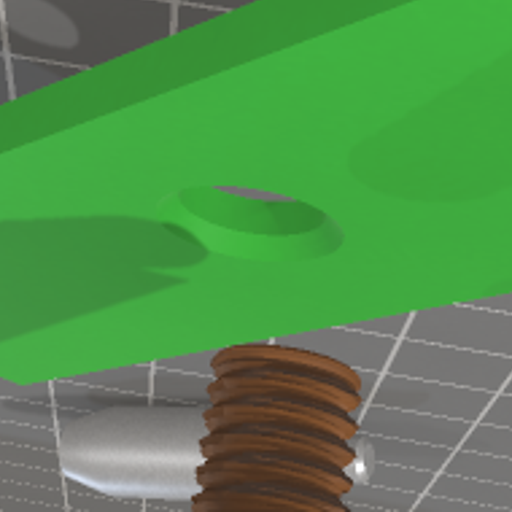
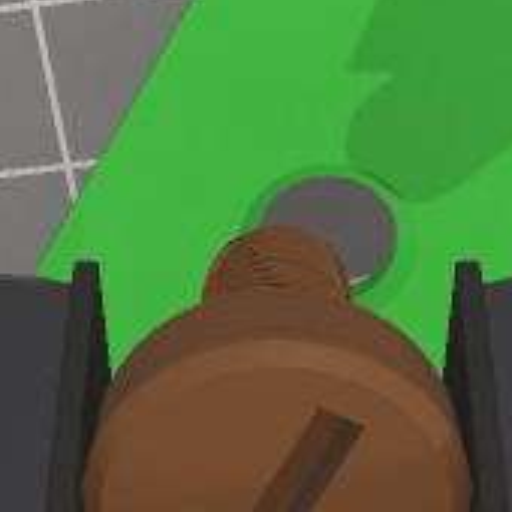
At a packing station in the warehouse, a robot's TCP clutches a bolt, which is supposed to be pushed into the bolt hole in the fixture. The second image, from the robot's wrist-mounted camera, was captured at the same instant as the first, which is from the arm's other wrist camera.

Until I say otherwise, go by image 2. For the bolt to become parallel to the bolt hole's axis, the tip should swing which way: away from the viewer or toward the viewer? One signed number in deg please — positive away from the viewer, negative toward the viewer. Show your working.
If it were straight, the bolt would be seen about 21° from end-on
It's seen about 20° from end-on
Its rear end leans 21 - 20 = 1° toward the viewer, so its tip points away from the viewer
=> -1

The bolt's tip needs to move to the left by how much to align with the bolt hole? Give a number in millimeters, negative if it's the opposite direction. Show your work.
Tip at (276, 289), bolt hole at (328, 245)
Gap along the axis ≈ 8.4 mm
Pushed straight in, it lands at (276, 248)
Its miss has a component of 51.9 px to the left
Scale that way ≈ 13.93 px/mm
Offset = 51.9 / 13.93 = 3.7 mm
=> -3.7
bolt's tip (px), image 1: (287, 366)
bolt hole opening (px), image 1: (249, 225)
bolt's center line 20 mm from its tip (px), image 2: (276, 406)
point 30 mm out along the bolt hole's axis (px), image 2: (344, 420)
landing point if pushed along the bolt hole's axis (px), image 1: (302, 236)

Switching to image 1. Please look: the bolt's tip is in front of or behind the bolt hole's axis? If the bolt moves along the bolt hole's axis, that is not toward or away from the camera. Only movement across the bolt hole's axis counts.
behind

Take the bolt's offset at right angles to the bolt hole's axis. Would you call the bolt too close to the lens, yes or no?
No
